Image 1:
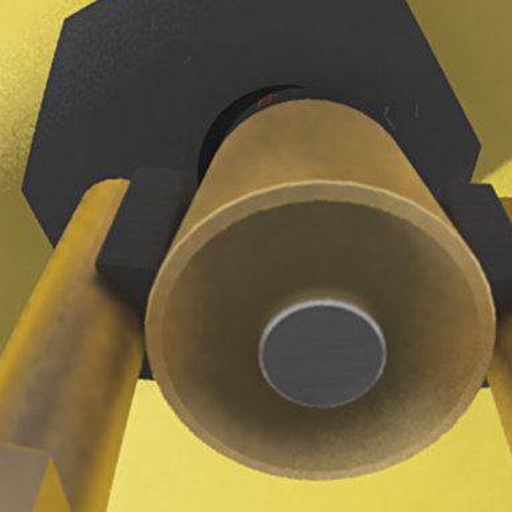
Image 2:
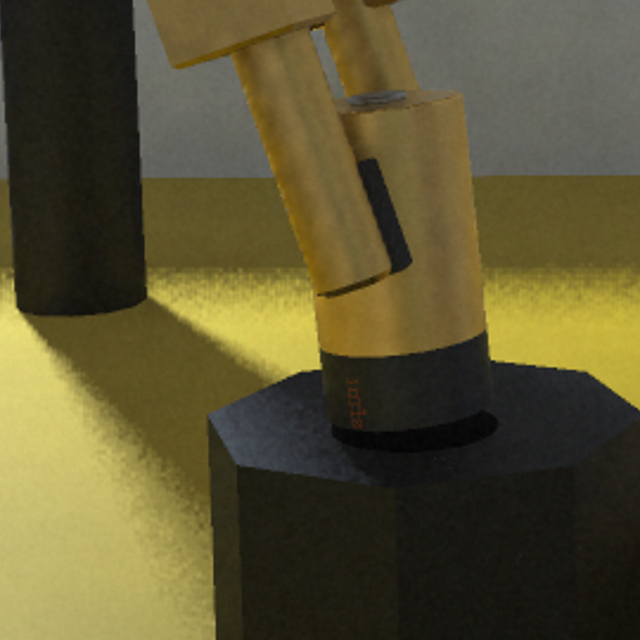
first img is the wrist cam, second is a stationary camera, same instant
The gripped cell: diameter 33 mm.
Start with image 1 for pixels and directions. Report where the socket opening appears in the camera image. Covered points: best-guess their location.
x=287, y=175
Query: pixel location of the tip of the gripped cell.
x=307, y=178
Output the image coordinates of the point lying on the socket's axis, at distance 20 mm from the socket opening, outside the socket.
x=286, y=197
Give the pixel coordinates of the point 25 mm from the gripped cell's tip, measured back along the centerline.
x=311, y=225
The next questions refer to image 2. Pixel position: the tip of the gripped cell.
x=410, y=407
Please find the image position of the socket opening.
x=414, y=425
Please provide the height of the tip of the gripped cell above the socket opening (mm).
5
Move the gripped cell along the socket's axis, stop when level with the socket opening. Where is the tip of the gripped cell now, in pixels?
x=411, y=431
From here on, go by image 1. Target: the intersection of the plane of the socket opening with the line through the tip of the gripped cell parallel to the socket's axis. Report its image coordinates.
x=307, y=173
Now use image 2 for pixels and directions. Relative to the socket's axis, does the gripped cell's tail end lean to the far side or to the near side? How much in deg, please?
1° to the far side
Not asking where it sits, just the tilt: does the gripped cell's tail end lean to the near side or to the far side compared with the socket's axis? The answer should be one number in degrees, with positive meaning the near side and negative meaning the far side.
-1
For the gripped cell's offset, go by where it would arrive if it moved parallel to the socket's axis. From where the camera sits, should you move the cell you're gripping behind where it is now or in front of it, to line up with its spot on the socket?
Behind
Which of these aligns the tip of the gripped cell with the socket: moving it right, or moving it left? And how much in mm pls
1 mm right
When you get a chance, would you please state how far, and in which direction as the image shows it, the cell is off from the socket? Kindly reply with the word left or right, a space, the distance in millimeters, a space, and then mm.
left 1 mm
